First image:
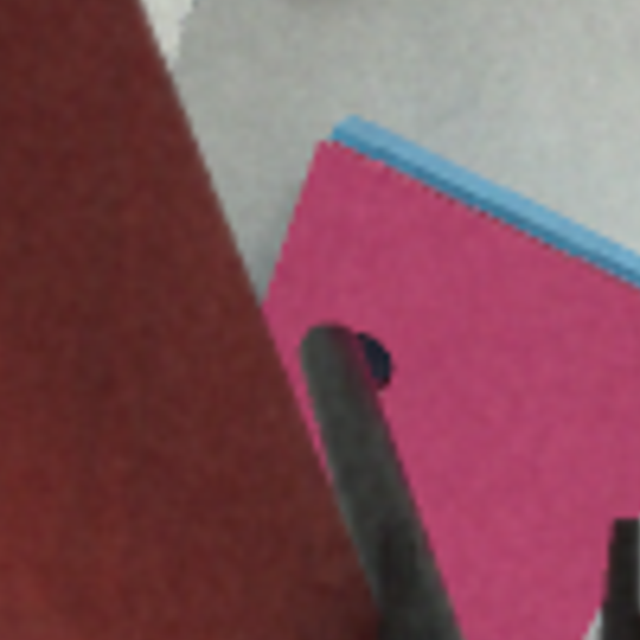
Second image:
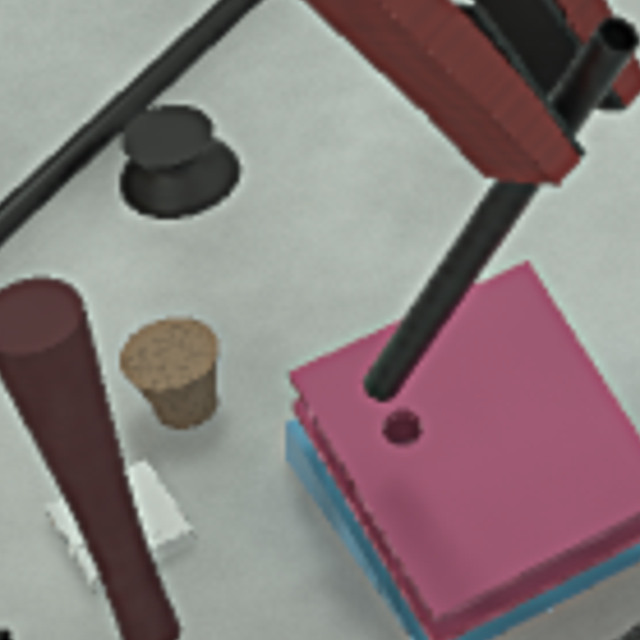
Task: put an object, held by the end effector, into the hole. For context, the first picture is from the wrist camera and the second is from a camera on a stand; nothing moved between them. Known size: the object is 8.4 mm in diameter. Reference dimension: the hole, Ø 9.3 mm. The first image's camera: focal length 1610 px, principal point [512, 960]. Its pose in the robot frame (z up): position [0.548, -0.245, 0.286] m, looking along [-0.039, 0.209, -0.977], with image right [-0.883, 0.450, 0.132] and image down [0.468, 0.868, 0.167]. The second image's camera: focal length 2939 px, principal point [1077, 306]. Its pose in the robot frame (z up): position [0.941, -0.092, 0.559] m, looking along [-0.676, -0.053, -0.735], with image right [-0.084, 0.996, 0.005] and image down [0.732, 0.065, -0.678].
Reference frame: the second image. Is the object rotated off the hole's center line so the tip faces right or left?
Left
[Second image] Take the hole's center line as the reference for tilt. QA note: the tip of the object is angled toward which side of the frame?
Left
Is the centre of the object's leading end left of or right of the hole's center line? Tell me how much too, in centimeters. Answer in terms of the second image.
0.45 cm left
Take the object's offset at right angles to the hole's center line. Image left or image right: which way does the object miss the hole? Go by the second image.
Image left
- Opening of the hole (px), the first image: [360, 367]
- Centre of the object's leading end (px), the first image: [330, 354]
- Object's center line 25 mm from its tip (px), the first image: [352, 427]
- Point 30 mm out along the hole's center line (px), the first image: [340, 398]
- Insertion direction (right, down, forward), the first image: [0.00, -0.46, 0.89]
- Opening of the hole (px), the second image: [402, 427]
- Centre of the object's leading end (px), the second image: [381, 385]
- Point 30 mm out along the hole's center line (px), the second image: [401, 372]
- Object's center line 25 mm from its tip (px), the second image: [413, 336]
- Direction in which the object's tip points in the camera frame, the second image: [-0.47, 0.44, 0.77]
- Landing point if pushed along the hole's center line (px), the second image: [382, 423]
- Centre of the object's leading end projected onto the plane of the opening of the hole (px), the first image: [345, 336]
